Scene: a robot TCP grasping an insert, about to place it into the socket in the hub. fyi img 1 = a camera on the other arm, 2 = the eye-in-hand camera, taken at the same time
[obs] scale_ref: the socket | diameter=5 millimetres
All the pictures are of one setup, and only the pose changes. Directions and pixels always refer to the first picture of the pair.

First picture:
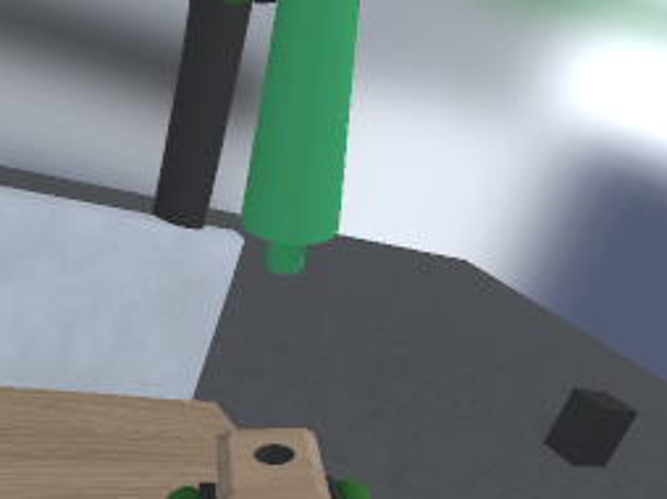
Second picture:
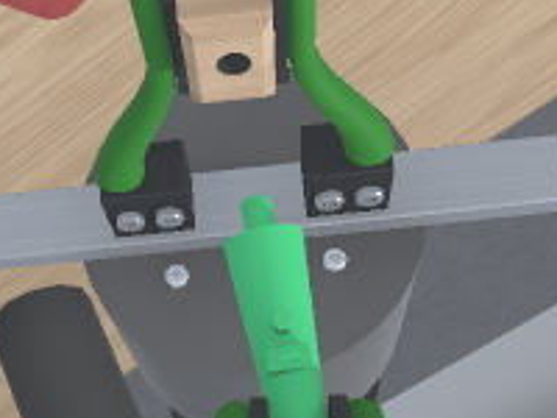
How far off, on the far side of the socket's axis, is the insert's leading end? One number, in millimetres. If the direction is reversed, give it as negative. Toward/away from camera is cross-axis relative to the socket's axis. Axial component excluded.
2

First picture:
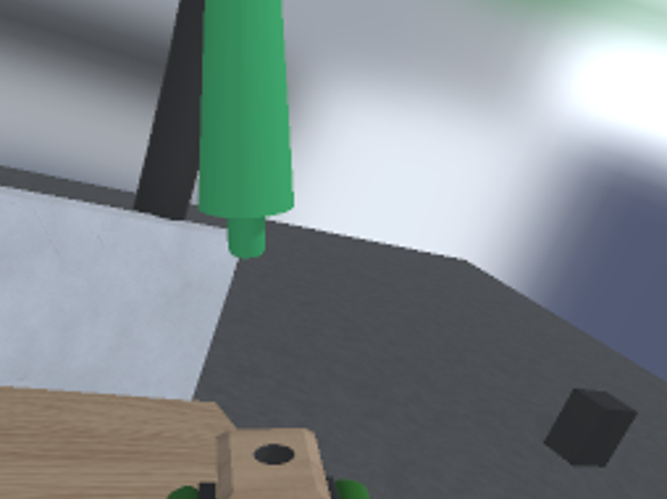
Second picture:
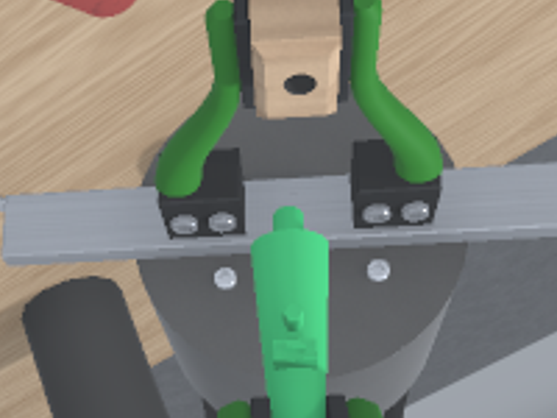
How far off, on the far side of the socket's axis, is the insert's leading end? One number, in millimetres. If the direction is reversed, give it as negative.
4
